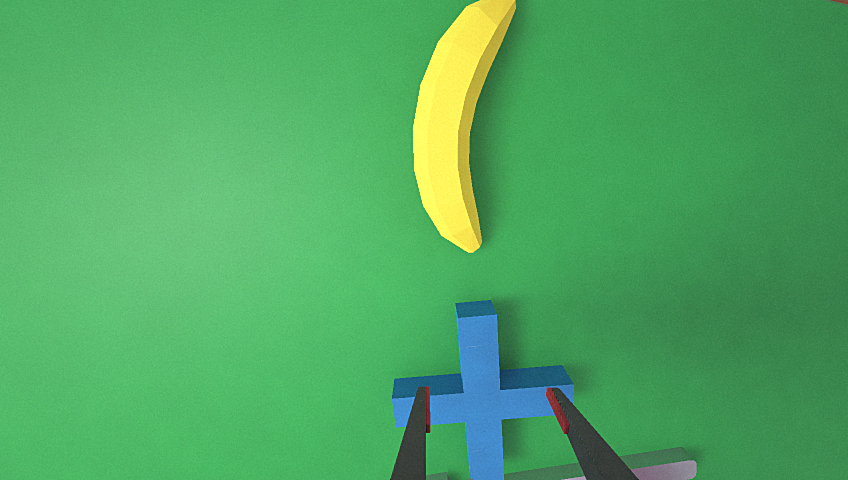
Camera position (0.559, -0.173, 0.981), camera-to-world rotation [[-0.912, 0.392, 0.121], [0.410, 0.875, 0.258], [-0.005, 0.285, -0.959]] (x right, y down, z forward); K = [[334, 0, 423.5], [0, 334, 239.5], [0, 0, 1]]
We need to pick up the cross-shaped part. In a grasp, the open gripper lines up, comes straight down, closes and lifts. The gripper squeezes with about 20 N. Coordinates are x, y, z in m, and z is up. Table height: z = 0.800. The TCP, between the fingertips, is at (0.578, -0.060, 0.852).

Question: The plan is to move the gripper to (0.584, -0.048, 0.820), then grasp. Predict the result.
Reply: The fingers miss it, and close on air.
